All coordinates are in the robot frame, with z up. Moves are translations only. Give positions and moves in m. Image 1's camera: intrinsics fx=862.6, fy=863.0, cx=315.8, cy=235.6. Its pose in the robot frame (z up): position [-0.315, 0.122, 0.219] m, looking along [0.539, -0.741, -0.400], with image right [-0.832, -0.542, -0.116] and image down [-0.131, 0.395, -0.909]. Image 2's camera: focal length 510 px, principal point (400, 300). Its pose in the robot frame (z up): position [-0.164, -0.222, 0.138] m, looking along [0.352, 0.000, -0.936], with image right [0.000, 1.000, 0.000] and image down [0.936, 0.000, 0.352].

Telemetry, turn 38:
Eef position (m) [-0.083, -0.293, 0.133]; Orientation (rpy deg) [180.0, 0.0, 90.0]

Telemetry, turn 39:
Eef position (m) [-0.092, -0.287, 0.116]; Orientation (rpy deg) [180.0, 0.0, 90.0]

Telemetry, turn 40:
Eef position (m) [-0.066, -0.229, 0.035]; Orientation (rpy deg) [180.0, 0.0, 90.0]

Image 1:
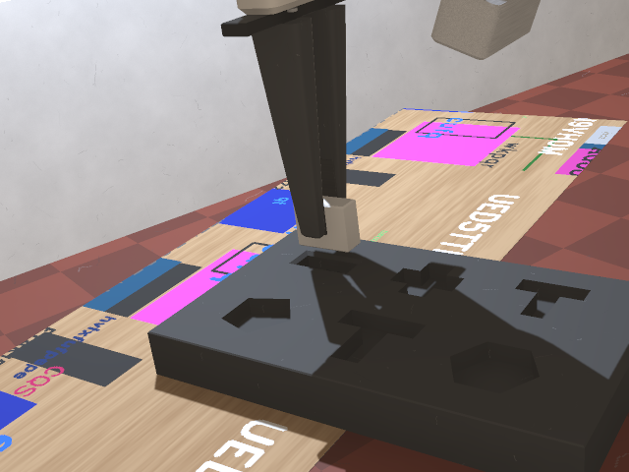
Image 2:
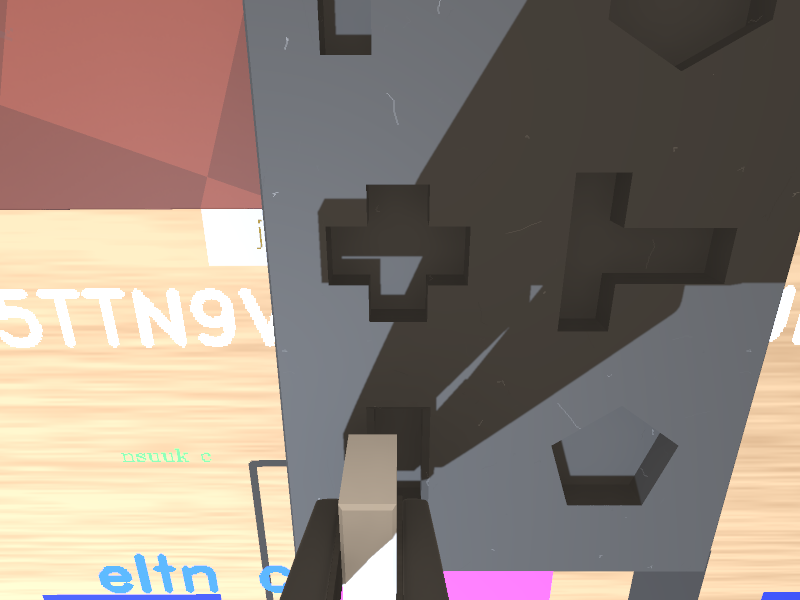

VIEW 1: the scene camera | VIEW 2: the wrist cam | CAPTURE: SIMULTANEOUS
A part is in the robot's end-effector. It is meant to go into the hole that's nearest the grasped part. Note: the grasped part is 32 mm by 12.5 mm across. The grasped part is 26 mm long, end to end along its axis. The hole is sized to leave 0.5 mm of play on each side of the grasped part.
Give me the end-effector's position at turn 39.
[-0.092, -0.287, 0.116]
